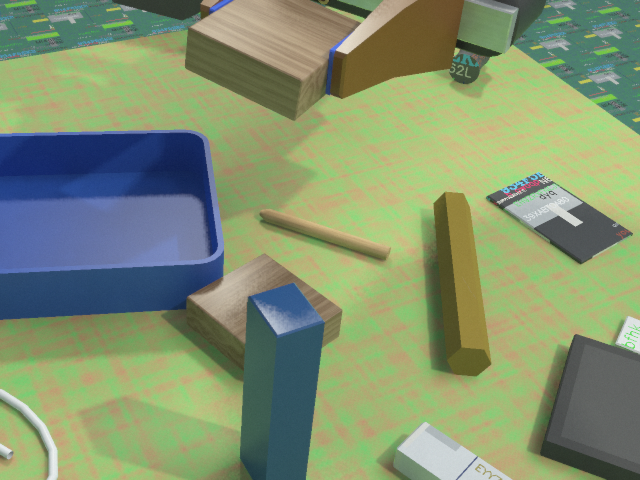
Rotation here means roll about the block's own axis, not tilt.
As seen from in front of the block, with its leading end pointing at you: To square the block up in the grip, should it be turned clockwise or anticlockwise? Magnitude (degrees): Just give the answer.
Anticlockwise, 5.8°

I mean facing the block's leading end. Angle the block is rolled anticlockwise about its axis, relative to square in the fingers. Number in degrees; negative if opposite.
-5.8

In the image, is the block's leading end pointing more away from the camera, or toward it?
Toward

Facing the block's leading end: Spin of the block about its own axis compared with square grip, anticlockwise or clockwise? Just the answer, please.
Clockwise
